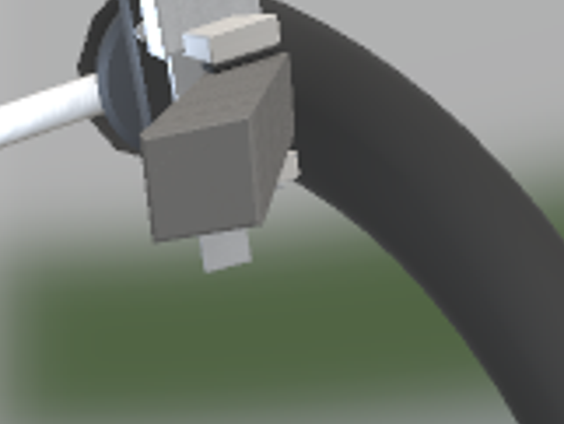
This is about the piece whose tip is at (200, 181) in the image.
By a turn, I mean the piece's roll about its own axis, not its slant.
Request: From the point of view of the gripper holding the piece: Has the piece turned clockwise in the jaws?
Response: no
